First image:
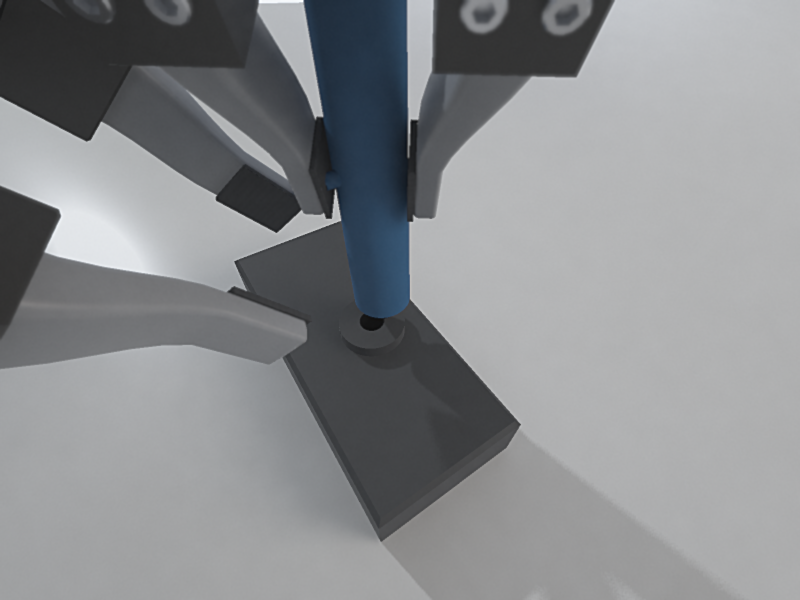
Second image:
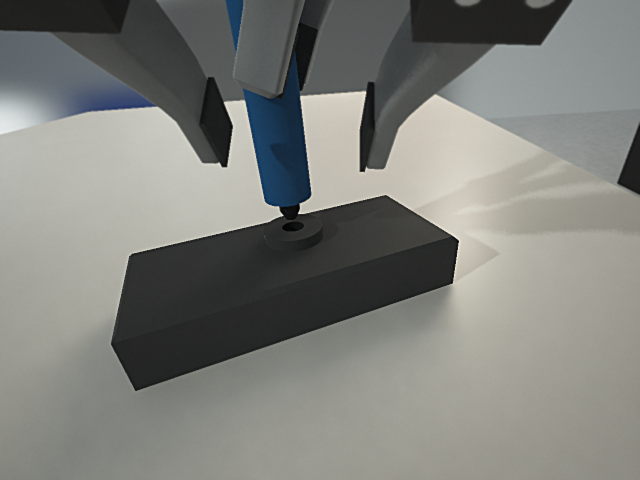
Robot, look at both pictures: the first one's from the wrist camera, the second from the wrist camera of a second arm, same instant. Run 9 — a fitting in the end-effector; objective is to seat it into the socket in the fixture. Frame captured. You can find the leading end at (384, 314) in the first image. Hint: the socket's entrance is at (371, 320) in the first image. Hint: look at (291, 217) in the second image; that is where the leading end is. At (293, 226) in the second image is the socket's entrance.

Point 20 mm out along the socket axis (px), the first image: (368, 278)
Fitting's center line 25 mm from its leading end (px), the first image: (378, 256)
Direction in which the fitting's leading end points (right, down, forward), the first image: [0.03, 0.66, 0.75]
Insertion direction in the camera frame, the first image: [-0.01, 0.65, 0.76]
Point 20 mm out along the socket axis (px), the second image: (286, 173)
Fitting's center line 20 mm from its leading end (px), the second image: (283, 165)
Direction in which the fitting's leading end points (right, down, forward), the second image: [0.09, 0.85, 0.52]
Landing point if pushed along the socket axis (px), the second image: (291, 221)
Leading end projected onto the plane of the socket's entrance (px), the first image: (384, 317)
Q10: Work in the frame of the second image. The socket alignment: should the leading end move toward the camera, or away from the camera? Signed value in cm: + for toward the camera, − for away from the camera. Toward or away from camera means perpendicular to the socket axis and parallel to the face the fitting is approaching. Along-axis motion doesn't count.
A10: +0.42
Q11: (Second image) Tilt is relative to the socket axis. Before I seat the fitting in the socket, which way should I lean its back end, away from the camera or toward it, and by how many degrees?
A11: Away from the camera, by 2 degrees.
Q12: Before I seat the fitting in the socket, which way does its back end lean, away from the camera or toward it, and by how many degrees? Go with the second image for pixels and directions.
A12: Toward the camera, by 2 degrees.
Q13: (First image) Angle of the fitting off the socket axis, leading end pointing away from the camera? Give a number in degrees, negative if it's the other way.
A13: -1
